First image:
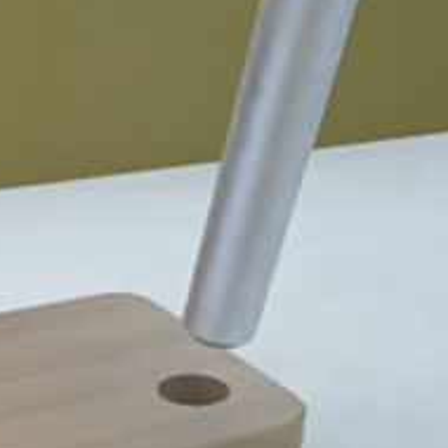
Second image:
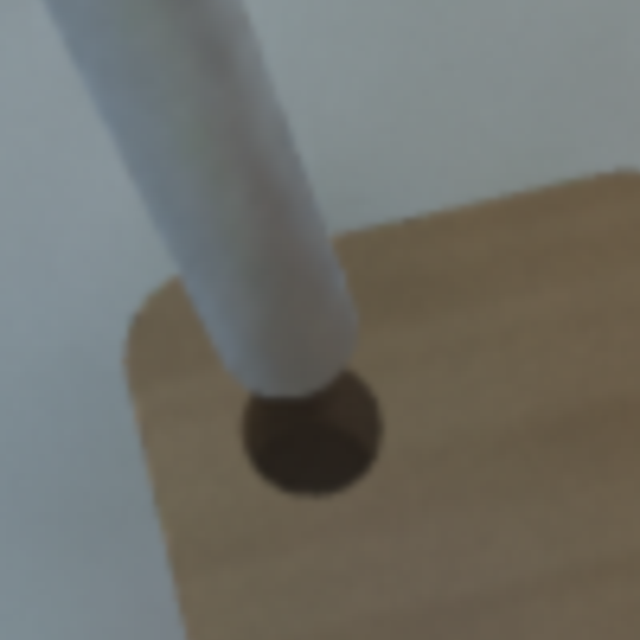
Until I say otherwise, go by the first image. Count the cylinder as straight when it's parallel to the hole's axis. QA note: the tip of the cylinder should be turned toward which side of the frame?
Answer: Right

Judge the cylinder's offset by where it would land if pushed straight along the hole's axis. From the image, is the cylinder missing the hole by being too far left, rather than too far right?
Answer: No

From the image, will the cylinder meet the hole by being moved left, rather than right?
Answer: Yes

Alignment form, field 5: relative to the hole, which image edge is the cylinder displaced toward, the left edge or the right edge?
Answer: Right edge

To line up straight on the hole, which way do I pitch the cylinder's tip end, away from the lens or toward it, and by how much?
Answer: Toward the lens, 3°

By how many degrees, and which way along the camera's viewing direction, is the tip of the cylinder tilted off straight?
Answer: 3° away from the camera

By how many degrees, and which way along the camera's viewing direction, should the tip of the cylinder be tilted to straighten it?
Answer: 3° toward the camera

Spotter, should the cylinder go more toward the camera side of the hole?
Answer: No
